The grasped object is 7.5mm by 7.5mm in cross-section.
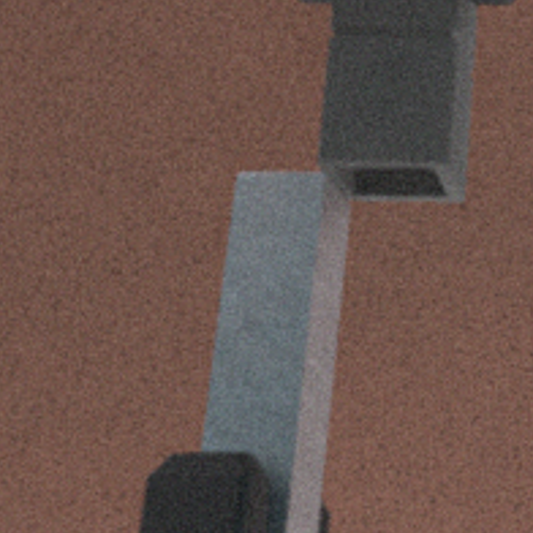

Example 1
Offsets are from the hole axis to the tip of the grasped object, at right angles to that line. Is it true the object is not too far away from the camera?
No
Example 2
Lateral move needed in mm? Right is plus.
7.9 mm
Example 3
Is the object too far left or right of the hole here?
left
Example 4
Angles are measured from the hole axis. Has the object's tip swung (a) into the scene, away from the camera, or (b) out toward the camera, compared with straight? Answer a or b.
a
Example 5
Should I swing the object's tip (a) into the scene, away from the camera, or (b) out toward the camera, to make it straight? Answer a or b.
b
